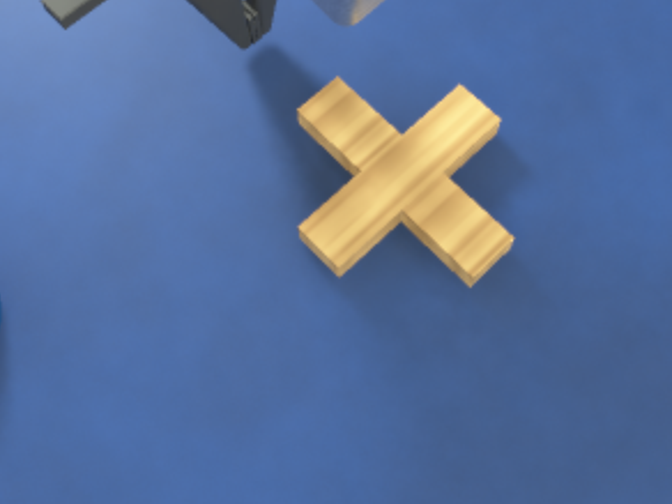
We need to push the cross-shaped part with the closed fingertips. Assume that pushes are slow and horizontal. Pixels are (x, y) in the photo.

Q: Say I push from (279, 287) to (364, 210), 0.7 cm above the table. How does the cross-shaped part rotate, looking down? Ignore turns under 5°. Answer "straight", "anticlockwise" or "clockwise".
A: straight
